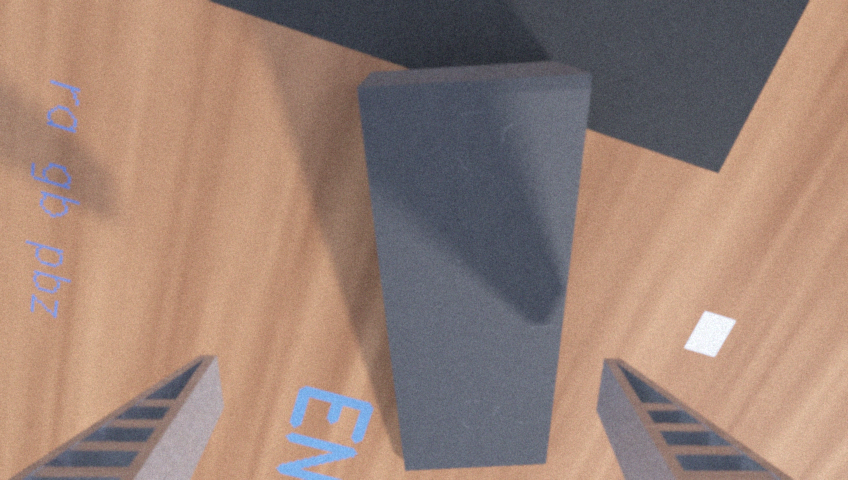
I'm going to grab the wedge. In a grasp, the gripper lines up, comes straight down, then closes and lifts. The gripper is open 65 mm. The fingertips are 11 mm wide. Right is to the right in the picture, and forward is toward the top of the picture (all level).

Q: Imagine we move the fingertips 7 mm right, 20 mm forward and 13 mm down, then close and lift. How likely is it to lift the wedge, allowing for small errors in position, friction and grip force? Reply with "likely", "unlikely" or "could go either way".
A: likely

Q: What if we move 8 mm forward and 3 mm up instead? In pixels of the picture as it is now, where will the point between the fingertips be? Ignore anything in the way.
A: [410, 353]

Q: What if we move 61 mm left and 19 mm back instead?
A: [79, 472]
